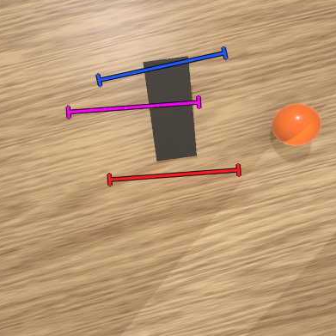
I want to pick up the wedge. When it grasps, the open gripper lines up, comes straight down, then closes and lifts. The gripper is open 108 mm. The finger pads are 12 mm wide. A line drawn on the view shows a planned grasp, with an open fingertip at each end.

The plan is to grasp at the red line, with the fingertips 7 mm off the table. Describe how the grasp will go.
The fingers miss it, and close on air.
